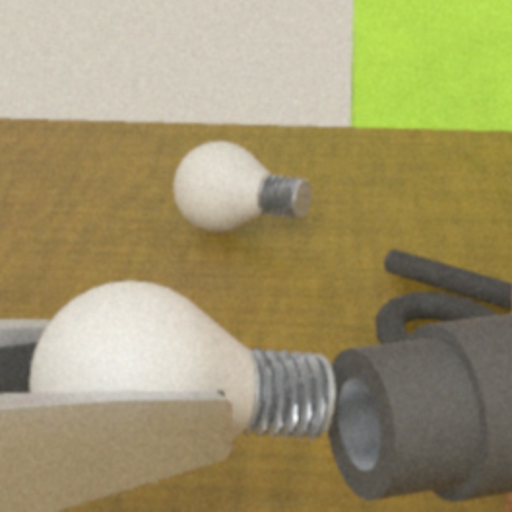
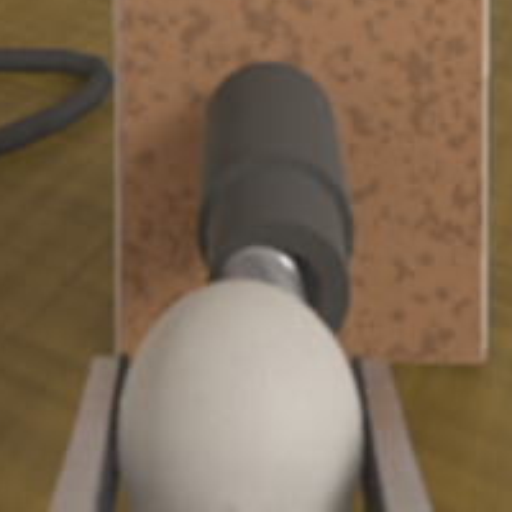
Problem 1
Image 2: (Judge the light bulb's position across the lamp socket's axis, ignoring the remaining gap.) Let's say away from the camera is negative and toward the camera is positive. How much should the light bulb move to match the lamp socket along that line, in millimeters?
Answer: -3.8 mm
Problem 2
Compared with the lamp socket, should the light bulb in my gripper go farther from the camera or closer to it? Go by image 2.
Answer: It should go farther from the camera.
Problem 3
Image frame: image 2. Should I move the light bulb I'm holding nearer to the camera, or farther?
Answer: I should move it farther.
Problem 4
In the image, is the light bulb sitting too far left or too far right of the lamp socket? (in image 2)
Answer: Left
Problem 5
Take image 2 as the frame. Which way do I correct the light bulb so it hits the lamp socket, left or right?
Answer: right
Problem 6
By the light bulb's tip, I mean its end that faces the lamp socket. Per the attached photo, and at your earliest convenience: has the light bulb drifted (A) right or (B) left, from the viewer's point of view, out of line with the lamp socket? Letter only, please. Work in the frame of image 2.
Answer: B
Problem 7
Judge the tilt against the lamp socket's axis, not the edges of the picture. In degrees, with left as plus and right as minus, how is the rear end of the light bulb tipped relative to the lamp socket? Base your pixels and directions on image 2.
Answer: +5.7°
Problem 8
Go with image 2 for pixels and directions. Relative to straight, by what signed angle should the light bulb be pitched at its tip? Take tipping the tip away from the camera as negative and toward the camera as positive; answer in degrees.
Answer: +9.5°
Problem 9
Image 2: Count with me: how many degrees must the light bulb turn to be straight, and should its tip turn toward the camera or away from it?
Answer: 9.5 degrees, toward the camera.
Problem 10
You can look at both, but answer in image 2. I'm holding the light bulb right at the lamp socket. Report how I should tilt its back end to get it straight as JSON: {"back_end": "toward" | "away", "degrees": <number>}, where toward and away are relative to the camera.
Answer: {"back_end": "away", "degrees": 9.5}
